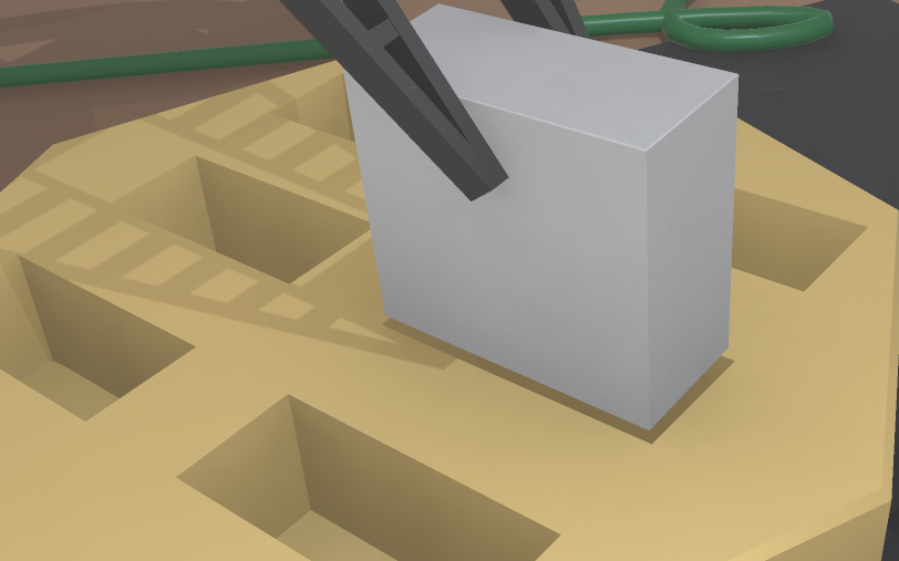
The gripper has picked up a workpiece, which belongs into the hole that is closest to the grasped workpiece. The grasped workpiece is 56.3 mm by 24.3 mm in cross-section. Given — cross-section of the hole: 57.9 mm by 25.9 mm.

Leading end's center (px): (549, 331)
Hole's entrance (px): (550, 342)
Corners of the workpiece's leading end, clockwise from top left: (385, 316), (467, 250), (728, 348), (649, 431)
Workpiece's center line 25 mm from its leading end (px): (540, 213)
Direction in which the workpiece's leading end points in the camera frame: [0.14, 0.78, 0.61]
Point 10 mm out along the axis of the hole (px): (548, 295)
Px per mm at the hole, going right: 5.7
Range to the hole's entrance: 22.7 cm
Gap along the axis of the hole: 2.3 mm
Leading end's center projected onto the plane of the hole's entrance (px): (549, 342)
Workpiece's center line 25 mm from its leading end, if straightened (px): (544, 210)
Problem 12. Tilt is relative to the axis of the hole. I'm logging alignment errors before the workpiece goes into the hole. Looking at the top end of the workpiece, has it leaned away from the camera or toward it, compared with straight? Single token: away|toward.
toward
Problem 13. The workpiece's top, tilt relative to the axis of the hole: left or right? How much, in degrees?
1.4 degrees left
